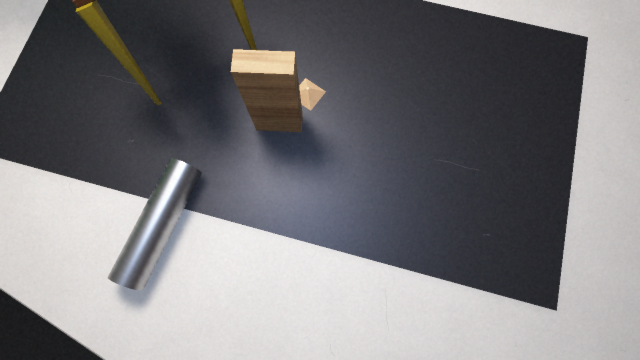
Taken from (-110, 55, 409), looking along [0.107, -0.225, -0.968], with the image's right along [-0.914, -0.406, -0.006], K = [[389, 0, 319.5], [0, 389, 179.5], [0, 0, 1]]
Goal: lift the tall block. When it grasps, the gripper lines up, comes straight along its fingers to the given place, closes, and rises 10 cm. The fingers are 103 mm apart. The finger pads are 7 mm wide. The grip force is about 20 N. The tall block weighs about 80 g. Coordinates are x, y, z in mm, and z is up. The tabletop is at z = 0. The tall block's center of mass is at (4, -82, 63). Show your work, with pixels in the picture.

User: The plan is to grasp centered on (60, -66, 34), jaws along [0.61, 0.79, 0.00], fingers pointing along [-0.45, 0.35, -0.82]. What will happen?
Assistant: Open fingertips: (176, 125) and (265, 82)
Their height above the table: 34 mm
Way in: clear.
Between the pads: nothing. They close 12 mm to the side of it.
Answer: The fingers miss it, and close on air.
